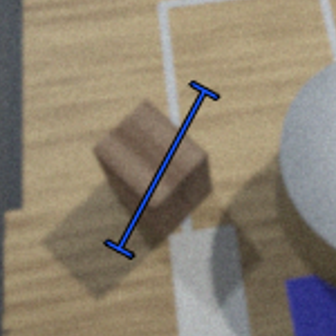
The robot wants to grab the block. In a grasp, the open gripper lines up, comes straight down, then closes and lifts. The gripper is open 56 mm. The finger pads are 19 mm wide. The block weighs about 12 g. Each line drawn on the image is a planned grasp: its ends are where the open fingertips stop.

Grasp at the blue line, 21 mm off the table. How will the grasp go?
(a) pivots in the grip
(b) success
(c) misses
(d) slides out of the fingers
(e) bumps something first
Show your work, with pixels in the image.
Open fingertips: (119, 248) and (204, 90)
Way in: clear.
The fingers overlap it by 14 mm from their tips.
Width at the pads: 25 mm
Once gripped, the pads press on it head-on.
Weight: about 12 g
Center of mass: (156, 171), 3 mm horizontally from the middle of where it's gripped
The pads can hold that.
Answer: b
